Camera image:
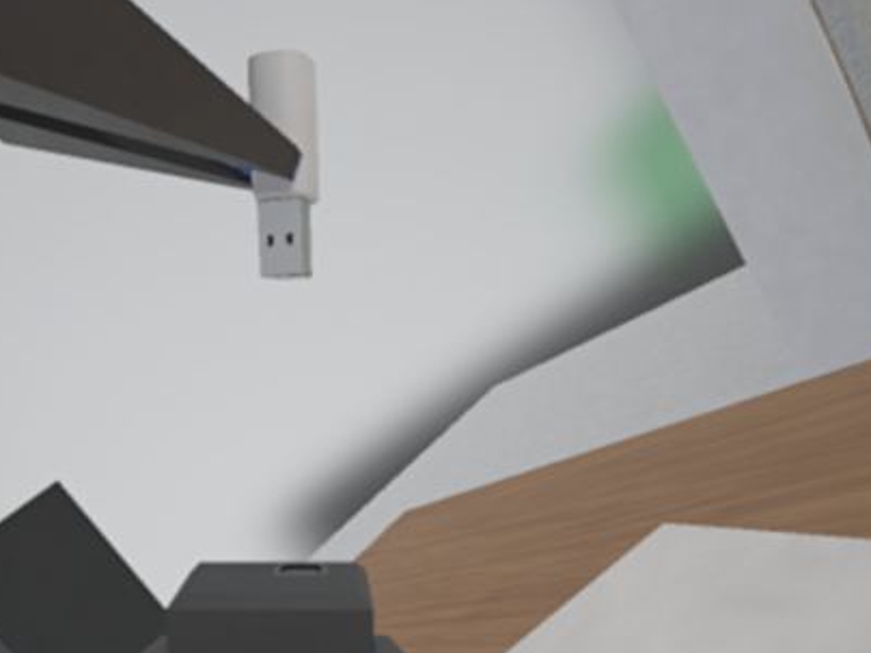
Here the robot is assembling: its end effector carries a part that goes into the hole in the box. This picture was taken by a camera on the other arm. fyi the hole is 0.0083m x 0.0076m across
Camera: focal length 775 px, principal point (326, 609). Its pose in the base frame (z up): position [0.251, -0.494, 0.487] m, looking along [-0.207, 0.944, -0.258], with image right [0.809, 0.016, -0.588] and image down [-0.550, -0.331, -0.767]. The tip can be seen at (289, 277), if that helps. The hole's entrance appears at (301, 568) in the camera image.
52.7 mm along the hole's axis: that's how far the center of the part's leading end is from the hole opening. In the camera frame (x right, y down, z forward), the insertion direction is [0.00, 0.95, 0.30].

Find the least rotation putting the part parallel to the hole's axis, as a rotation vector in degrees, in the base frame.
[-1, 1, 0]
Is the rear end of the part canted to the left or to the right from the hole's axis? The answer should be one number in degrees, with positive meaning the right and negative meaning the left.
-1
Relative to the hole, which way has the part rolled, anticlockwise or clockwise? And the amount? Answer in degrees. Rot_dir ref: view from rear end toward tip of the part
clockwise, 20 degrees
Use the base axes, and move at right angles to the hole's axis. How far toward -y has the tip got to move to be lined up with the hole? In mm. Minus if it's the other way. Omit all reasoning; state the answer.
0.0
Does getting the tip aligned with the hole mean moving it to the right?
yes
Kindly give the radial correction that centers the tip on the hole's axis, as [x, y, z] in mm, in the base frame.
[1.2, 0.0, -0.9]
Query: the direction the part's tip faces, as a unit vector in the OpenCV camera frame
[0.02, 0.95, 0.31]
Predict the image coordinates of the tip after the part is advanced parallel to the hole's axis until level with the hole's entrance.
(293, 567)
